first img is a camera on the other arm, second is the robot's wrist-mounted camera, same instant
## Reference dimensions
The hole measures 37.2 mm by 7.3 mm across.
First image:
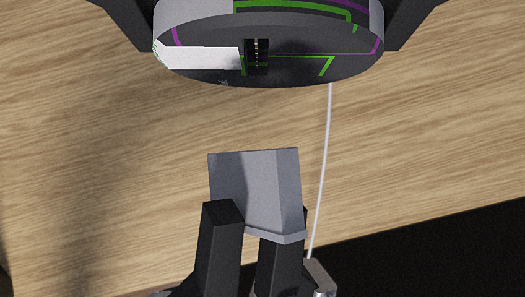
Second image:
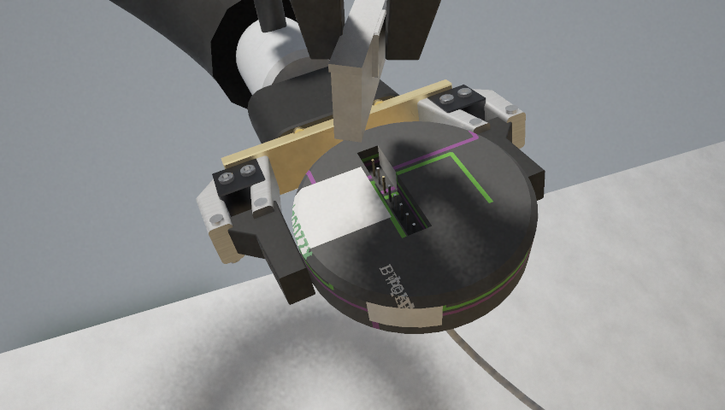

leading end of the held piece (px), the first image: (246, 150)
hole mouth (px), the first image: (256, 60)
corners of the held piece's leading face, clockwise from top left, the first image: (206, 153), (225, 152), (297, 146), (275, 148)
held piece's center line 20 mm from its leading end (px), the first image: (252, 222)
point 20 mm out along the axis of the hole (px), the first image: (256, 125)
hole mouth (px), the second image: (391, 186)
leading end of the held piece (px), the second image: (362, 95)
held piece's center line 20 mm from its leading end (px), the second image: (362, 26)
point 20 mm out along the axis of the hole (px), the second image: (387, 135)
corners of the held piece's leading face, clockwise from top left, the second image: (363, 55), (386, 58), (361, 143), (334, 139)
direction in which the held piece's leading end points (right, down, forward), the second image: [0.00, 0.64, 0.77]
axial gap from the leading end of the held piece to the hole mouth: 28.1 mm
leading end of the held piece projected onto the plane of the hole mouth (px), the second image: (371, 169)
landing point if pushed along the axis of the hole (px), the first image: (247, 50)

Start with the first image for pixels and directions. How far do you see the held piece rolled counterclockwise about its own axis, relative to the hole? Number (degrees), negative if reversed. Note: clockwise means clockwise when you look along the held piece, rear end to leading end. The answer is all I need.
-34

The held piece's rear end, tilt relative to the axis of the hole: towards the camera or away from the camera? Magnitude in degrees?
away, 3°

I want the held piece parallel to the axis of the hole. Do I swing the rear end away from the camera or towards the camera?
towards

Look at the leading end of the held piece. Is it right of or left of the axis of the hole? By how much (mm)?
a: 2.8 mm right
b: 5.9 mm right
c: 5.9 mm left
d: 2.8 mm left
d

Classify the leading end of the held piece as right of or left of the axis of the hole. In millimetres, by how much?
left, 2.8 mm

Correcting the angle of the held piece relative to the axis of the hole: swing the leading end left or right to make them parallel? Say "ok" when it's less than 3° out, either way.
right

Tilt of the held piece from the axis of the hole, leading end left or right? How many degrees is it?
left, 5°

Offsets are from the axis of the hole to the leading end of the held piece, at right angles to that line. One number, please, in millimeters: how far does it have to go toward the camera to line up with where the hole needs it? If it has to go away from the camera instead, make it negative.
-9.3 mm

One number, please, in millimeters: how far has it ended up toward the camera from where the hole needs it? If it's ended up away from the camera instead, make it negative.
+9.3 mm

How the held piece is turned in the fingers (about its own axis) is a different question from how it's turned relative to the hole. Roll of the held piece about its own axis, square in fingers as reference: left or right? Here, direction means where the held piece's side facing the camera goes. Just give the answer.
right

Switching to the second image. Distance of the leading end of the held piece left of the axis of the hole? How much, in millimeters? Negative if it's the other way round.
5.6

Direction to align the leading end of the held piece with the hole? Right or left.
right

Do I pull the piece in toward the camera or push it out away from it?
Pull it in toward the camera, 8.0 mm.
